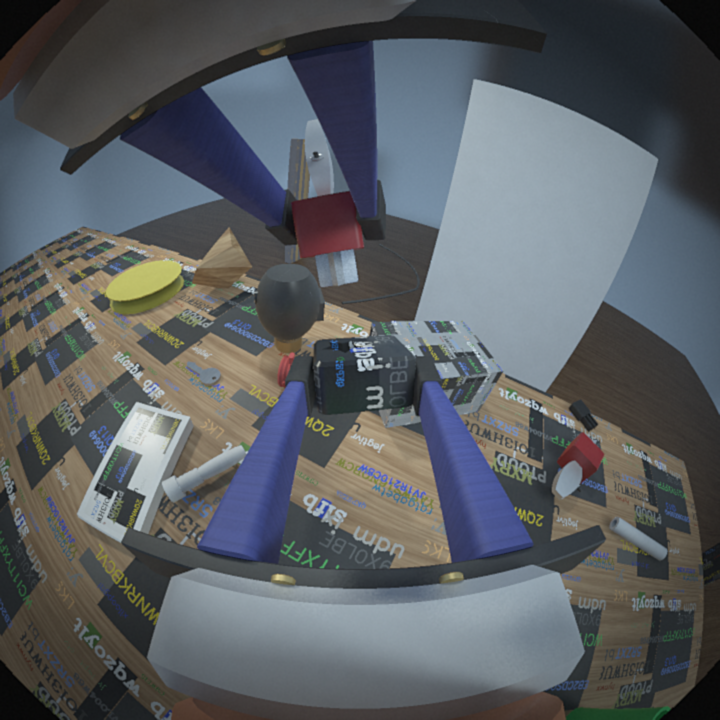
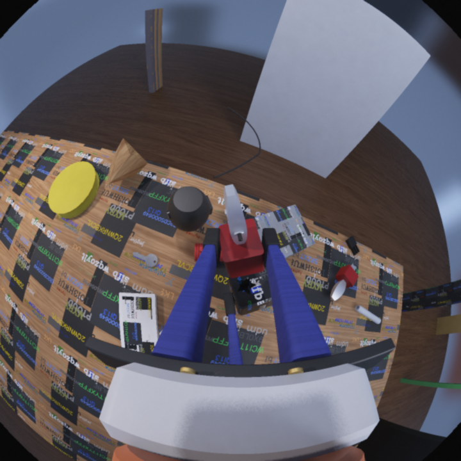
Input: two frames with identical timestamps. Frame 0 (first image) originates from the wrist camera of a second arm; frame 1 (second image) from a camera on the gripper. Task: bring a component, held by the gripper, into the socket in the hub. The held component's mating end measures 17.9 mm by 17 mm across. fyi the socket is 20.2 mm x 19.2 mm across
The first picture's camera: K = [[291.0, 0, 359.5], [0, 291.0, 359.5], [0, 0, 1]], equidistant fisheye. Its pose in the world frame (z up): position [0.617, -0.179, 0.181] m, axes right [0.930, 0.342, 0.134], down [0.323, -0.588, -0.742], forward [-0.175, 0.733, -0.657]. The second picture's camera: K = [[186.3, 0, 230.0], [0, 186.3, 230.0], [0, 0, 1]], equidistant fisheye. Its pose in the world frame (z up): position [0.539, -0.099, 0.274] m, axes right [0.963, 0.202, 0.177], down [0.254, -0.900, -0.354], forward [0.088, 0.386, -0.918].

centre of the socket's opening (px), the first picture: (343, 345)
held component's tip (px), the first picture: (339, 283)
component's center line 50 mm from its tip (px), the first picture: (323, 182)
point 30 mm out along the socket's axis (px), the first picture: (340, 283)
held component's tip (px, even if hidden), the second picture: (245, 265)
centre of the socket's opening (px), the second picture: (245, 285)
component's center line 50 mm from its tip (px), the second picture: (237, 229)
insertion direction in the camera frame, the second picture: [0.03, 0.66, 0.75]
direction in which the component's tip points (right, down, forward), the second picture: [0.16, 0.63, 0.76]
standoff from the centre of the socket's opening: 29.4 mm
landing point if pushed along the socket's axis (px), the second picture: (244, 280)
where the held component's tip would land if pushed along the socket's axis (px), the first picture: (342, 342)

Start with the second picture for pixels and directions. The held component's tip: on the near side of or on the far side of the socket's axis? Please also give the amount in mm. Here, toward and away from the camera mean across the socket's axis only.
far side, 4.8 mm

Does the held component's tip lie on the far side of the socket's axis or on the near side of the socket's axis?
far side

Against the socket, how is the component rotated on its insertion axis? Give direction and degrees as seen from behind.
Clockwise 9°

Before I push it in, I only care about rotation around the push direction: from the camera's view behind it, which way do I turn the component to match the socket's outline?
Counterclockwise

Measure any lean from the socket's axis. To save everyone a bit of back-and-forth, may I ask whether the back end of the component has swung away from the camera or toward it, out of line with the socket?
Toward

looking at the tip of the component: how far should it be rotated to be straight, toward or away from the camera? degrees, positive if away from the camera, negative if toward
-3°
